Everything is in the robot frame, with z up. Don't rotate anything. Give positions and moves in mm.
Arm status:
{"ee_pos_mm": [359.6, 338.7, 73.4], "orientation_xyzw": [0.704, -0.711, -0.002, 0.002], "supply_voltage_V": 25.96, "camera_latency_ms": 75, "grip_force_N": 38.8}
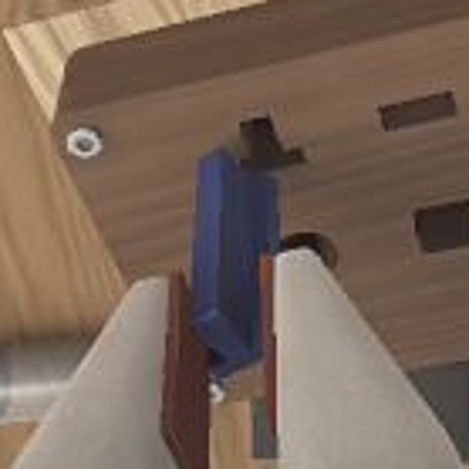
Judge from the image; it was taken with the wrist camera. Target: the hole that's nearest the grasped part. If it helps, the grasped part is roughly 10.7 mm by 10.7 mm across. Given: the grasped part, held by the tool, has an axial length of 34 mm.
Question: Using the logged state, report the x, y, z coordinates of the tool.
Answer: [359.6, 338.7, 73.4]
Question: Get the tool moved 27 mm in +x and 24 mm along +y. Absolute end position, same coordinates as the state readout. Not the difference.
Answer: [386.6, 362.7, 73.4]
